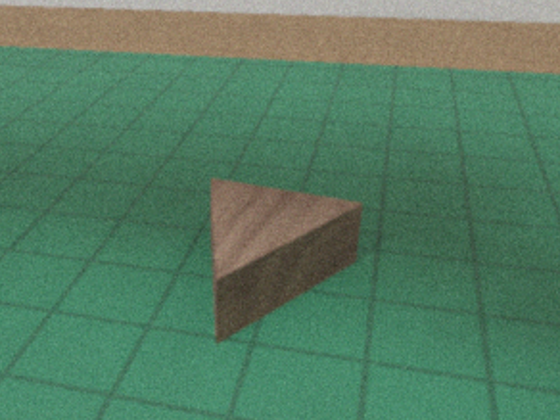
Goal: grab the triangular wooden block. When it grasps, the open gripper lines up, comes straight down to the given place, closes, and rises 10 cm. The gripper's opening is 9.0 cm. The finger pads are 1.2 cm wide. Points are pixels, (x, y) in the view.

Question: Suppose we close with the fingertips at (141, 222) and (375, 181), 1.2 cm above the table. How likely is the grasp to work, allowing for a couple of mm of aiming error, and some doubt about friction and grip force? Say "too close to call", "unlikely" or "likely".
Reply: too close to call
